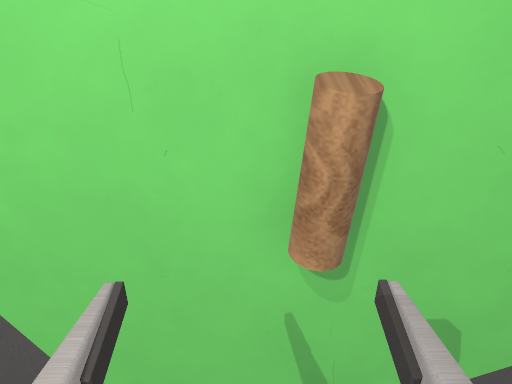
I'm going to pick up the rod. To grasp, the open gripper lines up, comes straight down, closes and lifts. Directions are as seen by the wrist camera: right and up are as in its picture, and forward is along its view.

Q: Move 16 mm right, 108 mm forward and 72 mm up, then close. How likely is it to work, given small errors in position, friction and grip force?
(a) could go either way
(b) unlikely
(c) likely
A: b
